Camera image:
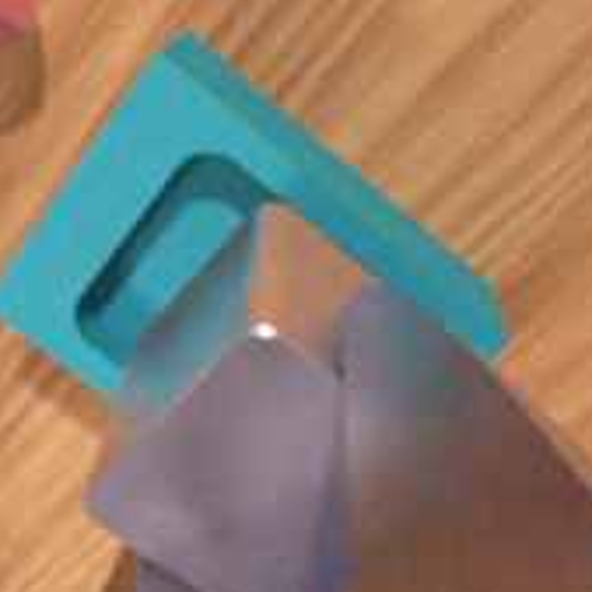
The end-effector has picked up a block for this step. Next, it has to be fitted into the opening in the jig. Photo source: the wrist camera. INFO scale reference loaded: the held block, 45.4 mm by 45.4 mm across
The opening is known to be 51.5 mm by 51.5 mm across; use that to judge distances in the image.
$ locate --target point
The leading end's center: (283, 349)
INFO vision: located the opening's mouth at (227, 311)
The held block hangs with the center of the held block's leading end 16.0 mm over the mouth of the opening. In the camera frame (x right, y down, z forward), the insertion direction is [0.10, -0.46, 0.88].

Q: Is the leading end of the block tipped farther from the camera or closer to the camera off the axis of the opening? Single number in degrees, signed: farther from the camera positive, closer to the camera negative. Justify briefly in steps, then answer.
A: Leading end at (283, 349)
30 mm back along its center line: (279, 439)
If it were straight, that would be at (270, 423)
The difference has a component of 13.8 px farther from the camera
At about 5.3 px/mm, that's 13.8 / 5.3 = 2.6 mm
Its rear end leans asin(2.6 / 30) = 5° that way, so its leading end points closer to the camera
Answer: -5
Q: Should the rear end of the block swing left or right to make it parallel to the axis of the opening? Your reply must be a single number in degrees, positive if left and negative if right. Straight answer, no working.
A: 4
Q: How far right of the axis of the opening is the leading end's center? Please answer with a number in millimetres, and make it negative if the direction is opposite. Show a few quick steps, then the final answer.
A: Leading end at (283, 349), opening at (227, 311)
Gap along the axis ≈ 16.0 mm
Pushed straight in, it lands at (289, 317)
Its miss has a component of 62.1 px right
Scale that way ≈ 4.83 px/mm
Offset = 62.1 / 4.83 = 12.9 mm
Answer: 12.9
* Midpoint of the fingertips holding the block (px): (275, 422)
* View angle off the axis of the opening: 23 degrees
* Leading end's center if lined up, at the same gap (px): (216, 342)
